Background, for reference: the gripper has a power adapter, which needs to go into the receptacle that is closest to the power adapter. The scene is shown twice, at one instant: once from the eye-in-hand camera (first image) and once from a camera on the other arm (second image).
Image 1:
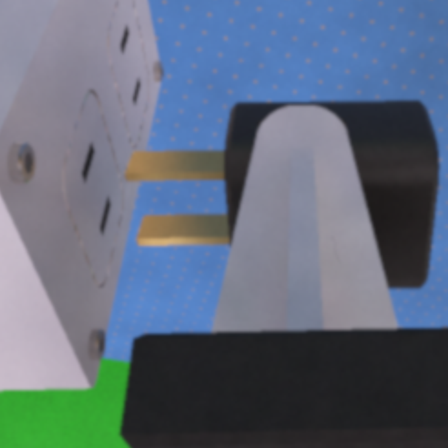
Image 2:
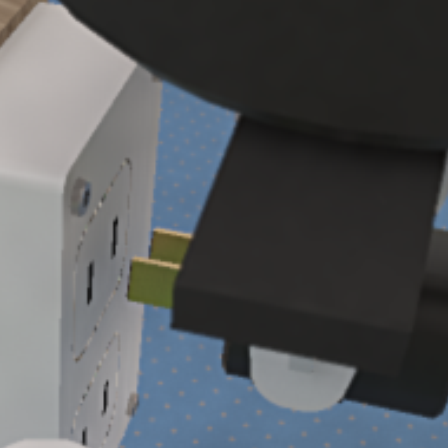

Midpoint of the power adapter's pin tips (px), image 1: (134, 198)
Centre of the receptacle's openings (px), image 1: (97, 190)
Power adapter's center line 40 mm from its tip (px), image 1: (382, 195)
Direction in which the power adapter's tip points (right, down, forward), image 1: [-1.00, 0.01, -0.02]
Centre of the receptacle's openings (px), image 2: (102, 260)
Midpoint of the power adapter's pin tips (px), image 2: (140, 262)
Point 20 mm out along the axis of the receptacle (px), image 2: (231, 286)
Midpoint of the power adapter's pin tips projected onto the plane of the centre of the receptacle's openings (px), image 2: (101, 255)
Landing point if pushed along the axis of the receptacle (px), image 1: (96, 199)
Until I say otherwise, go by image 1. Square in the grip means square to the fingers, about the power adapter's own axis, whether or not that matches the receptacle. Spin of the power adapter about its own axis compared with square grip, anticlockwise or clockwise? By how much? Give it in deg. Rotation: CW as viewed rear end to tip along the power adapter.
Clockwise, 21°
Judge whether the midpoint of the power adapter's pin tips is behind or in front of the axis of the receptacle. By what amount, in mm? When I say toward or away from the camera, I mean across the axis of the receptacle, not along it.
In front, 0.4 mm
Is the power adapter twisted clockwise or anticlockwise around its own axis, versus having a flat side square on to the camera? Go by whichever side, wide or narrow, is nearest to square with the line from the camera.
Anticlockwise
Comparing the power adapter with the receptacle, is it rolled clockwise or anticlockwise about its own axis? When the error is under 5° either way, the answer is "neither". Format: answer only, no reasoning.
Clockwise
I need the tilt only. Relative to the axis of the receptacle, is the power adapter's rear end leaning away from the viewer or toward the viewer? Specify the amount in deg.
0°
